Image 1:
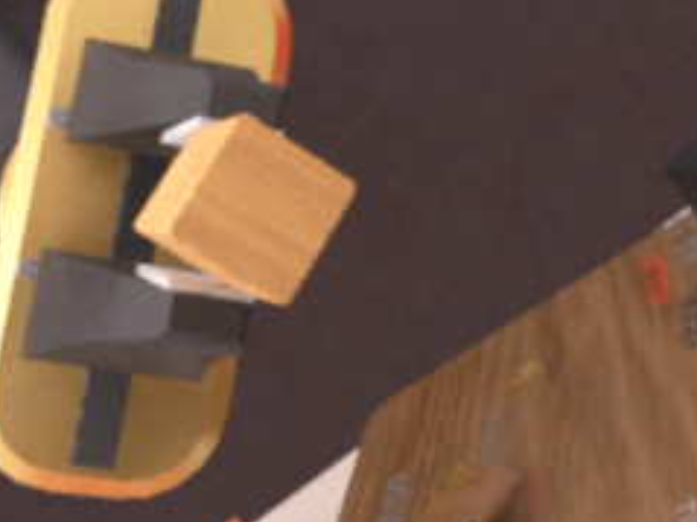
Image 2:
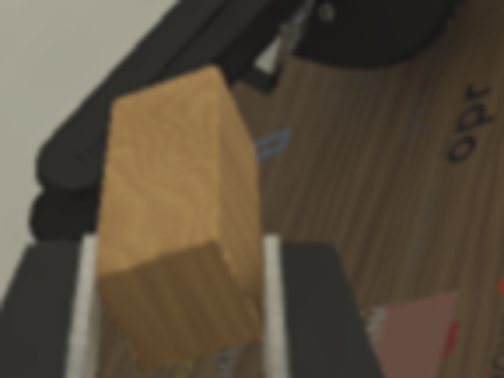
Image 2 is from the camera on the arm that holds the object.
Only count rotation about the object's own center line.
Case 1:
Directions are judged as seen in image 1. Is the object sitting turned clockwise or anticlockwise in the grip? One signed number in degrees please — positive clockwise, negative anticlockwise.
22.2

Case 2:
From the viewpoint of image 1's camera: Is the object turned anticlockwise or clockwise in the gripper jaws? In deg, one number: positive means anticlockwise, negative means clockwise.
-22.2

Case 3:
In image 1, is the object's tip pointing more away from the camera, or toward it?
toward
